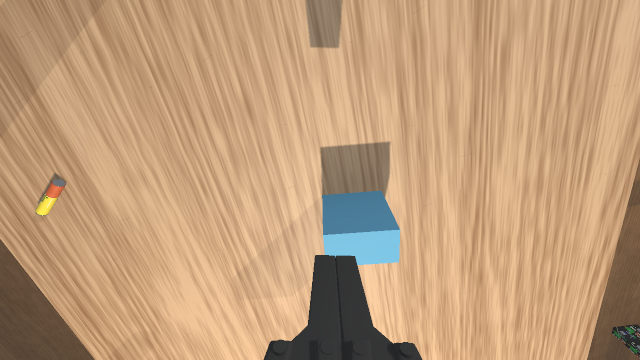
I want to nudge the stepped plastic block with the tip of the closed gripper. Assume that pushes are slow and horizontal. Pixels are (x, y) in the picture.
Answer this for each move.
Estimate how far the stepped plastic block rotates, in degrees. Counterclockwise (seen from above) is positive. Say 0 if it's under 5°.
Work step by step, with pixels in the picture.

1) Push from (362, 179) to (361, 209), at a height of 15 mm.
Center of mass: (356, 227)
Looking along the push, its line passes 6 mm left of the center of mass.
Pushing on the left turns it clockwise.
Answer: -7
